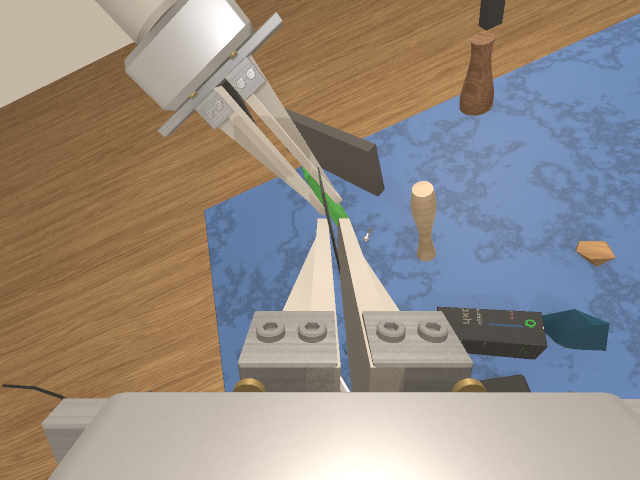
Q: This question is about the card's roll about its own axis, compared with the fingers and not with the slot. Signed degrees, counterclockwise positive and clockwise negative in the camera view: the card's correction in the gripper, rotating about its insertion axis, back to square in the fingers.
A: -13°

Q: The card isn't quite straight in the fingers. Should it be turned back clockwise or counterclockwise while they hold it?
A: It should be turned back clockwise, 13 degrees.

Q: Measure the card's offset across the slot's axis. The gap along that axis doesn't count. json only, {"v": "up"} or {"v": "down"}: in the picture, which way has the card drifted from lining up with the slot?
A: {"v": "up"}

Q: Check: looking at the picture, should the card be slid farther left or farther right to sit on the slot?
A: Farther right

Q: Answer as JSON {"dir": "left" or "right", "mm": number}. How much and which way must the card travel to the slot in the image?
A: {"dir": "right", "mm": 5}

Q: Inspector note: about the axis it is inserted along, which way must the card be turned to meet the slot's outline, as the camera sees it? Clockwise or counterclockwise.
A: counterclockwise
